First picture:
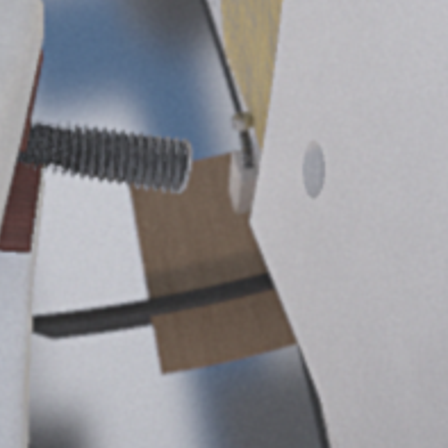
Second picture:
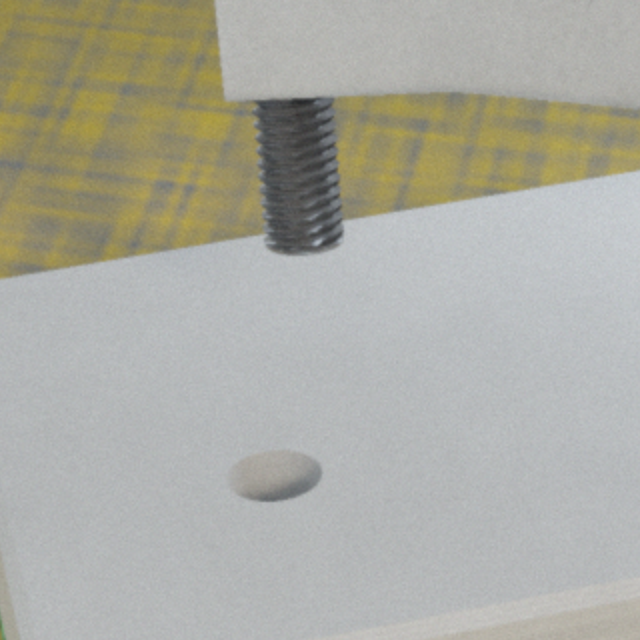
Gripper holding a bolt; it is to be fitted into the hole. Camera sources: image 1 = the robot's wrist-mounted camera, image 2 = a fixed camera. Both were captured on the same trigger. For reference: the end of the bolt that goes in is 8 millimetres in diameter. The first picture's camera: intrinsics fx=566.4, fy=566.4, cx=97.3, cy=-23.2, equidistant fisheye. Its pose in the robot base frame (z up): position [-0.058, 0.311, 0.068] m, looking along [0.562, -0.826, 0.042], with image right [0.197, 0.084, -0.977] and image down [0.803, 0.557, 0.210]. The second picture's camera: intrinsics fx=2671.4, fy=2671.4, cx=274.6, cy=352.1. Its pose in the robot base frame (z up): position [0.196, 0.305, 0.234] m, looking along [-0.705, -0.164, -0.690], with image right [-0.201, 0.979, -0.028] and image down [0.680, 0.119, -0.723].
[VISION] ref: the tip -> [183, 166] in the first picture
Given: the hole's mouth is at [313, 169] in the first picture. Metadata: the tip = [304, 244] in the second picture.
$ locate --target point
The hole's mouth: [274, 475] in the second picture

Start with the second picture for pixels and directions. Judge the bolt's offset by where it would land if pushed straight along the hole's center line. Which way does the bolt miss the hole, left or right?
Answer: right
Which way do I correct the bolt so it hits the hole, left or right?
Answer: left
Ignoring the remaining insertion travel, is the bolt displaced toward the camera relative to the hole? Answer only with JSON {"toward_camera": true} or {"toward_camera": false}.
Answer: {"toward_camera": false}
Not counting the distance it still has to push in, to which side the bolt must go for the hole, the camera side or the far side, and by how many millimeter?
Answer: To the camera side, 5.3 mm.
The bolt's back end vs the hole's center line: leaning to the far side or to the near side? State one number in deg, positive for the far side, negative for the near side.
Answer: 9.0
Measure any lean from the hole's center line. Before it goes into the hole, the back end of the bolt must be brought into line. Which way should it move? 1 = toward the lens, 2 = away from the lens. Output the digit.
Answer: 1
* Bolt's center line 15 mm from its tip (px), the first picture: [78, 151]
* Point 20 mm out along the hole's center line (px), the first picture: [191, 172]
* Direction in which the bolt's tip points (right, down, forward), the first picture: [0.98, 0.18, 0.06]
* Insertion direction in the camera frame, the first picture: [1.00, 0.04, 0.00]
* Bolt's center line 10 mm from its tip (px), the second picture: [296, 143]
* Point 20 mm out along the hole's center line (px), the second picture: [256, 296]
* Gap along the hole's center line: 22.4 mm
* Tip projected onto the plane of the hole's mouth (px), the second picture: [322, 443]
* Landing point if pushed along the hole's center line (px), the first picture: [331, 162]
